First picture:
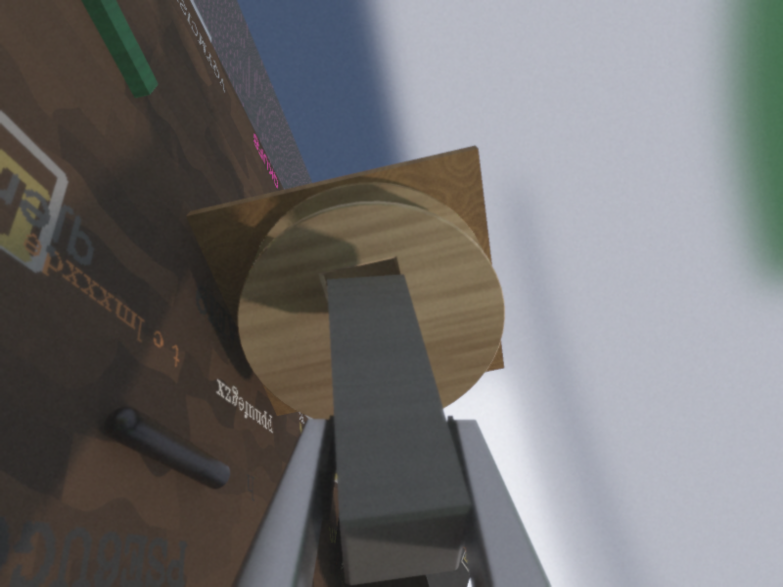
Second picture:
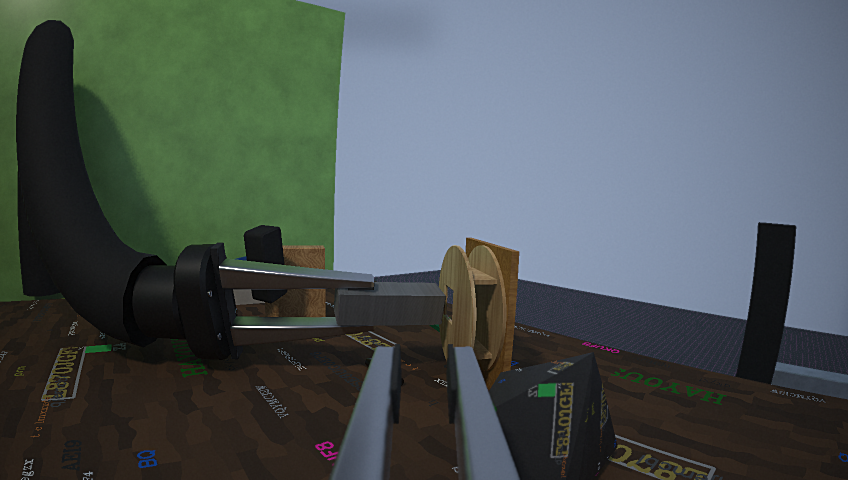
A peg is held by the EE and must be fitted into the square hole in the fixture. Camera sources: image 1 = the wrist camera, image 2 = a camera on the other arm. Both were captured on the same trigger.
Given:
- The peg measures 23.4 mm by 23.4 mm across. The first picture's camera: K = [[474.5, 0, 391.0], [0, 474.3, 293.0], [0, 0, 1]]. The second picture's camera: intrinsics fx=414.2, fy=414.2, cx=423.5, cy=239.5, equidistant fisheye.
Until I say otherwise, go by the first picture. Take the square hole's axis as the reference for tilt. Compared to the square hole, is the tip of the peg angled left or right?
Left.
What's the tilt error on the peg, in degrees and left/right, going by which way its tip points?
4° left
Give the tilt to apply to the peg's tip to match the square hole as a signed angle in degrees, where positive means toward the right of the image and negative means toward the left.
+4°
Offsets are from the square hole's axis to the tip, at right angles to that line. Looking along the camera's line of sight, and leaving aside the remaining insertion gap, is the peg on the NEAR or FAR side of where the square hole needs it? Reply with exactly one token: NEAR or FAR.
NEAR
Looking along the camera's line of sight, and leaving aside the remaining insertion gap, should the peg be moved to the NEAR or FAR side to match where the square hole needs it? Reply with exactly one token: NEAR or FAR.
FAR
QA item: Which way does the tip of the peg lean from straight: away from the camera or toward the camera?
The tip leans 6° toward the camera.
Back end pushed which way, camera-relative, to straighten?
Toward the camera.
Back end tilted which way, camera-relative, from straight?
Away from the camera.
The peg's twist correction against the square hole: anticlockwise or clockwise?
The twist correction is anticlockwise.
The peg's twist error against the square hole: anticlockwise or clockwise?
The twist error is clockwise.
